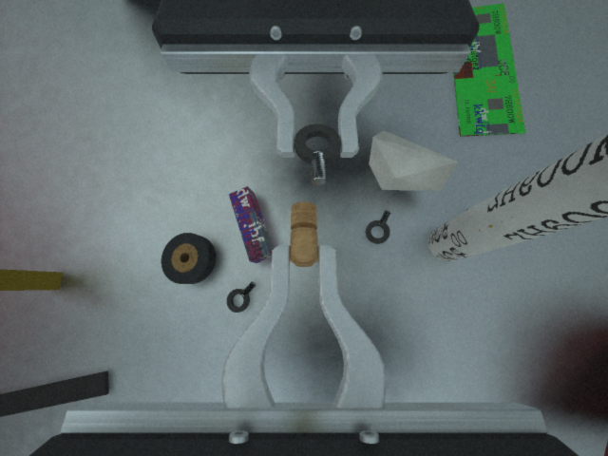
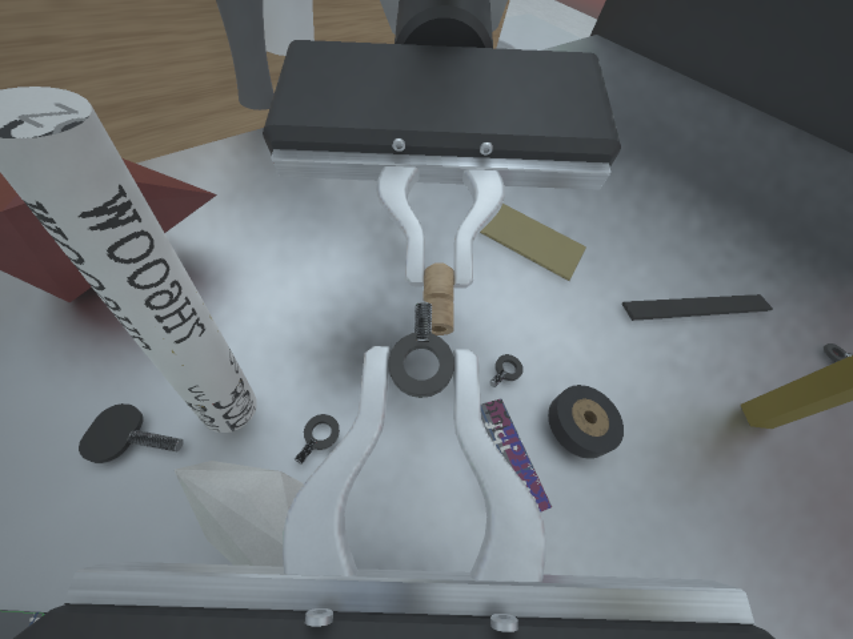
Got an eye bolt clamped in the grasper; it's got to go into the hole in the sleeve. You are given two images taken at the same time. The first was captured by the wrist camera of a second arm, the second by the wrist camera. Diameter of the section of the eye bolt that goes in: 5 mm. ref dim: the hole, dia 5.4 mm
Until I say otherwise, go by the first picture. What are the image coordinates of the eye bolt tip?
(318, 182)
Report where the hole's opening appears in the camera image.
(303, 208)
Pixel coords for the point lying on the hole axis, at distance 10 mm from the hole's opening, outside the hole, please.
(303, 187)
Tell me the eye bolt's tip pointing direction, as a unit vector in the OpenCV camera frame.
[0.00, 0.91, -0.42]
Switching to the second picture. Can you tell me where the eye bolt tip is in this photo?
(423, 305)
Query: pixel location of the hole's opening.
(438, 329)
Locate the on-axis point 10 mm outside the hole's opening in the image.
(437, 358)
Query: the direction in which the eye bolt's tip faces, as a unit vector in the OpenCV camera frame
[0.03, -0.91, 0.40]
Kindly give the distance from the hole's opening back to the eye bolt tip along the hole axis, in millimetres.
0.2
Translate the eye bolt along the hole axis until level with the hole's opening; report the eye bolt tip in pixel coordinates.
(423, 304)
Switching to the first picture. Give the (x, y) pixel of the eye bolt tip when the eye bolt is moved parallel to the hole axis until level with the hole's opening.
(318, 182)
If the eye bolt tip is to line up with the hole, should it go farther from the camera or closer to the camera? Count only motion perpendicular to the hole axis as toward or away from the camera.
Farther
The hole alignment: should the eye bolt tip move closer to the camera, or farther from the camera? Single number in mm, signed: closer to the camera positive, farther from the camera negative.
-18.2
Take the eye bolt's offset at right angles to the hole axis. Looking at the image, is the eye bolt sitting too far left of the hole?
No
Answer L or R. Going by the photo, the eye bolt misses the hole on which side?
R
